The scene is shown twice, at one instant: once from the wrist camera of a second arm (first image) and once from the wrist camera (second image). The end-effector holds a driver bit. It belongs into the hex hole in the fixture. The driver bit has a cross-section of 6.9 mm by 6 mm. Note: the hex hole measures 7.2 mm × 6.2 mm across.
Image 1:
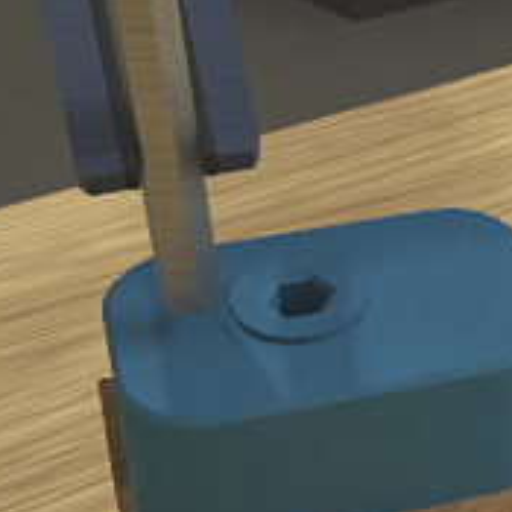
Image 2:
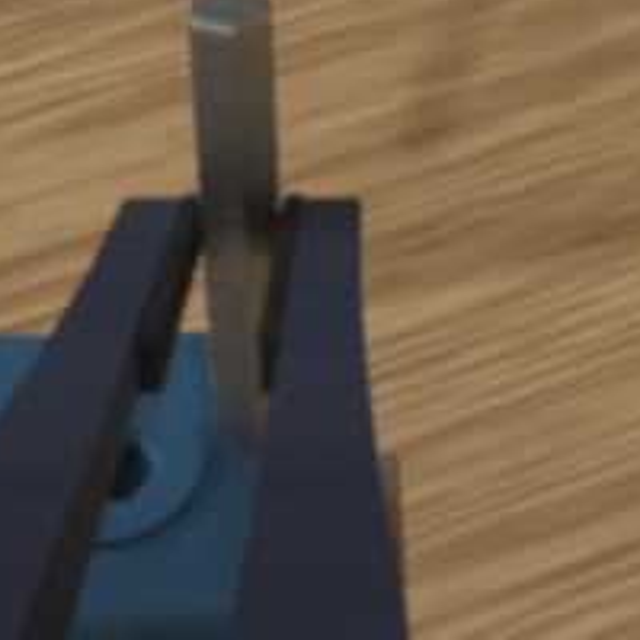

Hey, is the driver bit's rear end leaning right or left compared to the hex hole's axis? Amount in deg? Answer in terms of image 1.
1.4° left

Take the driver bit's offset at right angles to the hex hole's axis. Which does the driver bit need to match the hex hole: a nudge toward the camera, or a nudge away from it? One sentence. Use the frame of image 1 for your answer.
It needs a nudge away from the camera.

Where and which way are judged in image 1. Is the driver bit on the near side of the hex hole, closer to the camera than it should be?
Yes

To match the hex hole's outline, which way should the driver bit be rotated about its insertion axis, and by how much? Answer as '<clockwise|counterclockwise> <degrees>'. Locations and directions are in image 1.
counterclockwise 19.6

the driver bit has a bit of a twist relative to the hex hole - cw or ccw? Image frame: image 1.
cw

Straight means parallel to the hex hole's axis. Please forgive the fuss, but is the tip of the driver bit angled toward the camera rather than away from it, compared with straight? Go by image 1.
No

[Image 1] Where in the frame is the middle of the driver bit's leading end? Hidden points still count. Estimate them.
(192, 300)

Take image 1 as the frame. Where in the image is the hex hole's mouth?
(298, 294)

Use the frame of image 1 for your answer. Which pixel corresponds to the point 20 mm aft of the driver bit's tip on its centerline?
(168, 159)

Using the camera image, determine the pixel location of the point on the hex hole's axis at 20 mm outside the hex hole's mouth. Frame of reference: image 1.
(286, 151)

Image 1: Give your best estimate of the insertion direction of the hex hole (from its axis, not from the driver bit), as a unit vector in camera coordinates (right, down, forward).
[-0.05, 0.80, 0.60]

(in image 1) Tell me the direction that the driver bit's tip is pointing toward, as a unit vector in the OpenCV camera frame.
[-0.04, 0.77, 0.64]

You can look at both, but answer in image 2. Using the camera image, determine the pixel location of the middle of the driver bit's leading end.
(251, 433)

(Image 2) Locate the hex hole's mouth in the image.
(112, 465)

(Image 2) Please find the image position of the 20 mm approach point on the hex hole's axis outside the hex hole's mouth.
(83, 289)

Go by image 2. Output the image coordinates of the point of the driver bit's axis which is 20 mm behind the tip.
(241, 248)

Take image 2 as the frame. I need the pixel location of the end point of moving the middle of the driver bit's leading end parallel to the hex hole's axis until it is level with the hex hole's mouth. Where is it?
(253, 454)

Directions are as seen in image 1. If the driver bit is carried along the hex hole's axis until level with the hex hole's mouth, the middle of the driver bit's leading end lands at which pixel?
(194, 317)
